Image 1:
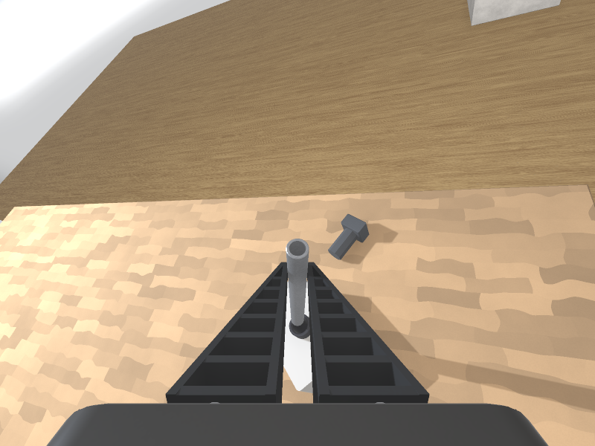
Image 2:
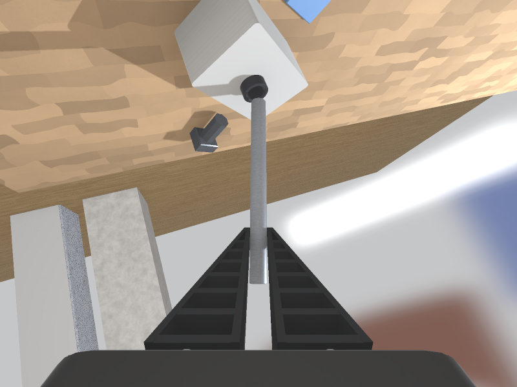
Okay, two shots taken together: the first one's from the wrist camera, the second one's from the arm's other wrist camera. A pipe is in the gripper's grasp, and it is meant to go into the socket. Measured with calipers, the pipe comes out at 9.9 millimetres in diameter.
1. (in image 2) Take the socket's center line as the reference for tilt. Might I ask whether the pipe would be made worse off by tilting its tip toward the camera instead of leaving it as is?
No

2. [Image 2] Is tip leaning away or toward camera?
away

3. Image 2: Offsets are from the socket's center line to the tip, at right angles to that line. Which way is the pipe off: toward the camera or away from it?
Away from the camera, 3 mm.

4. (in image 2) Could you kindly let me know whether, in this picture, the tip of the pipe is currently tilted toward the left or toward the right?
The tip is tilted toward the right.

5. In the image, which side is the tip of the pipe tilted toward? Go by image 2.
Right

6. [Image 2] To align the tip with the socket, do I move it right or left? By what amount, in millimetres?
right, 1 mm
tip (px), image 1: (297, 319)
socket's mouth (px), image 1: (299, 324)
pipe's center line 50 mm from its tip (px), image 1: (297, 298)
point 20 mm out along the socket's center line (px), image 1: (290, 318)
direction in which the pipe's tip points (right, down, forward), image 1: [0.00, 0.54, 0.84]
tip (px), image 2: (258, 102)
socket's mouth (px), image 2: (256, 93)
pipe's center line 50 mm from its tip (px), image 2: (258, 170)
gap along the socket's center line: 5 mm
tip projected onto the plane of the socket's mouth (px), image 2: (256, 96)
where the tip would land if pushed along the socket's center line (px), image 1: (299, 320)
